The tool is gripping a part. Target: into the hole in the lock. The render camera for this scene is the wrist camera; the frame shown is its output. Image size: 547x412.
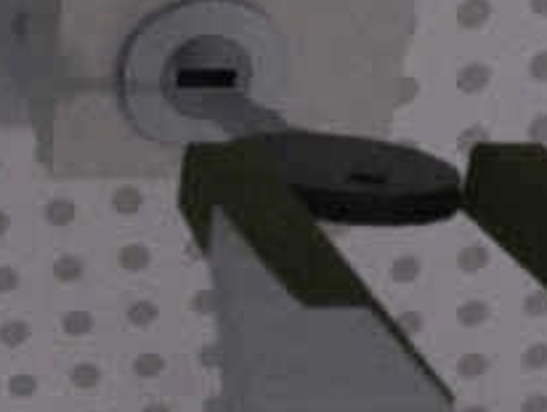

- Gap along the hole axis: 7.8 mm
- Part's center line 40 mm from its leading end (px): (345,181)
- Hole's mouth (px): (206,78)
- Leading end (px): (221,99)
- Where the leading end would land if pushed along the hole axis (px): (205,78)
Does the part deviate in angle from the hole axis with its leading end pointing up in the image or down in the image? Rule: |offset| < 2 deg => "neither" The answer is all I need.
Down
